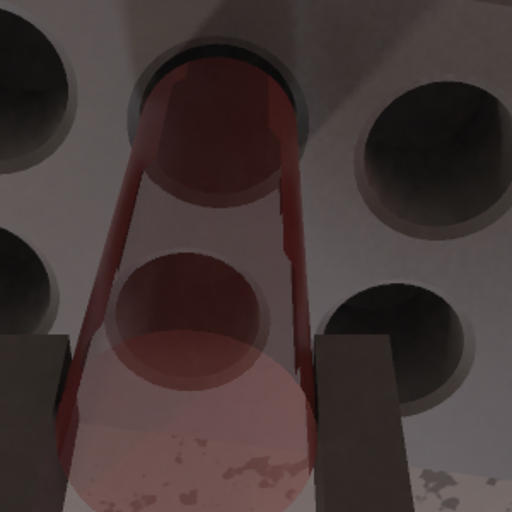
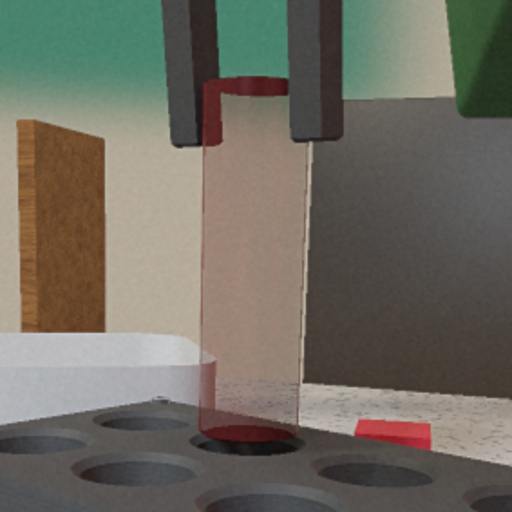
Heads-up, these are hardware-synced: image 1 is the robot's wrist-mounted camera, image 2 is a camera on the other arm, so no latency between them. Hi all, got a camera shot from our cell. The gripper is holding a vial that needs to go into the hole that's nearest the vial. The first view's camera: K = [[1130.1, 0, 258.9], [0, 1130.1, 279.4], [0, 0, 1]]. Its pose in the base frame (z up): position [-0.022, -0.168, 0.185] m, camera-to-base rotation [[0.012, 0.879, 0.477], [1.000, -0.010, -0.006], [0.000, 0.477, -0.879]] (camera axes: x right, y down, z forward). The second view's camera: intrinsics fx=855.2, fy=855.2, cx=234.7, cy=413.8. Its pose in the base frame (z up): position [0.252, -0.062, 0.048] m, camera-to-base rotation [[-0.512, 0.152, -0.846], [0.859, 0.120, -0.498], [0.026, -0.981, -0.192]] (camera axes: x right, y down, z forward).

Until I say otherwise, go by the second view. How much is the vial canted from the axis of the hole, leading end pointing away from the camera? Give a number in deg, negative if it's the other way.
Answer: 0

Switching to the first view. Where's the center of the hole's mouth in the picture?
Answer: [217, 125]

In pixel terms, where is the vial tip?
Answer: [218, 131]

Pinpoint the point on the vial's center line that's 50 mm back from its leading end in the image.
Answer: [205, 261]

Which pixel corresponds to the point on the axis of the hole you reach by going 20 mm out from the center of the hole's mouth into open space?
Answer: [214, 169]

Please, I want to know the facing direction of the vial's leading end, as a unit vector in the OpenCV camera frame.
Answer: [0.01, -0.47, 0.88]

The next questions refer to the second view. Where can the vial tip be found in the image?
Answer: [248, 434]

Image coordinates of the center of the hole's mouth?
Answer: [247, 441]

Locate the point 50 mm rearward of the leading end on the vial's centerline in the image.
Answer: [253, 250]

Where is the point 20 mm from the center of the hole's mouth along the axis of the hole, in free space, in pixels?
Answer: [249, 370]

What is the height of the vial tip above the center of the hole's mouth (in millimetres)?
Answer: 2 mm

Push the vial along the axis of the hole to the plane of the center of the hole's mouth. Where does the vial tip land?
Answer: [247, 442]

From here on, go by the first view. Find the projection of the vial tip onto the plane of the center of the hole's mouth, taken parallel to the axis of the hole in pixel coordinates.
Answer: [219, 126]

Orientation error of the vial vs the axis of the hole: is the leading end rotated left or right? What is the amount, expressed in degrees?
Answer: 0 degrees

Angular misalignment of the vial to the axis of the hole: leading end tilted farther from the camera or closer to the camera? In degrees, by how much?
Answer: 0 degrees
